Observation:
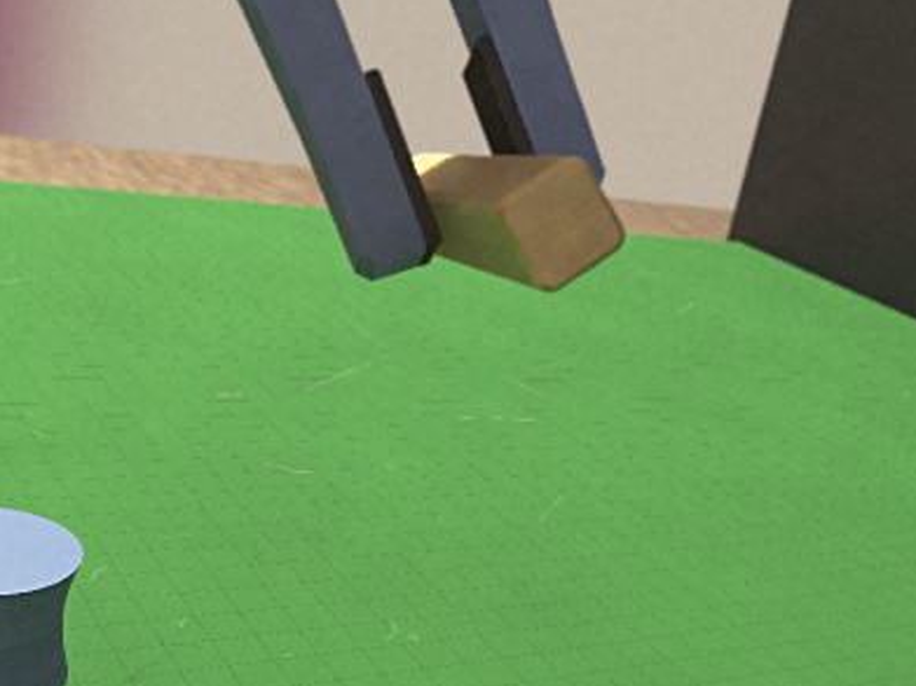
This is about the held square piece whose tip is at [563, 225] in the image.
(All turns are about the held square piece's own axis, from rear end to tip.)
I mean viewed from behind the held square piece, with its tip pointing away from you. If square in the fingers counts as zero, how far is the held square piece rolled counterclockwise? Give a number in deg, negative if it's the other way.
-15
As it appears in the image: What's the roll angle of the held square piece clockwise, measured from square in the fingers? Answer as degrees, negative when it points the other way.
-15
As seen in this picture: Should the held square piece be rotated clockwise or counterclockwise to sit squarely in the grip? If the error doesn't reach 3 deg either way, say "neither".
clockwise
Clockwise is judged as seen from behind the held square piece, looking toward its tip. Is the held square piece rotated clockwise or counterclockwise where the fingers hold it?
clockwise
